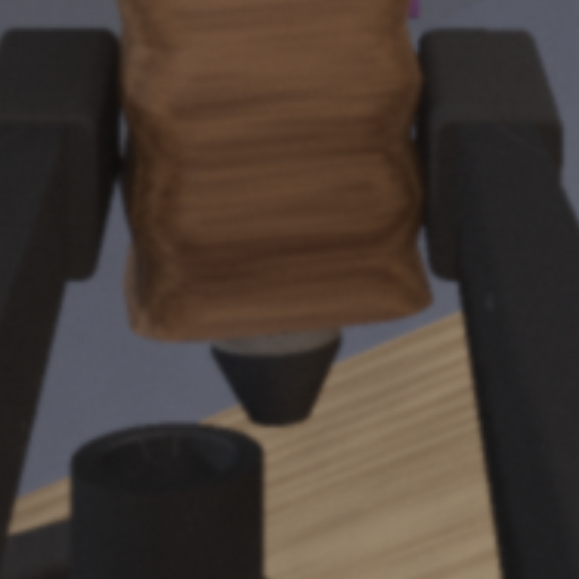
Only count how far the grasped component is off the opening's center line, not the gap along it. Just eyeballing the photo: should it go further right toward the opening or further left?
It should go further left.
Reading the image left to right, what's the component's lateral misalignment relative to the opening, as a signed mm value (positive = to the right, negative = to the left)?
+10.3 mm
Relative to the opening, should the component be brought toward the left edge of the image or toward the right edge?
It should be brought toward the left edge.
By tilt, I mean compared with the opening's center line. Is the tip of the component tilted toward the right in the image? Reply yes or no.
yes
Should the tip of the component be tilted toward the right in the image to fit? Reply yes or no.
no
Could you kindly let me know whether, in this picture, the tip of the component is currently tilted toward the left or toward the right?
The tip is tilted toward the right.
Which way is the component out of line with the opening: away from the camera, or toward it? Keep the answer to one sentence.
It is out of line toward the camera.
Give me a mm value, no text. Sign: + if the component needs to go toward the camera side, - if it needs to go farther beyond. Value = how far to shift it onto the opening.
-7.0
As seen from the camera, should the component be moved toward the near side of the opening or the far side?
far
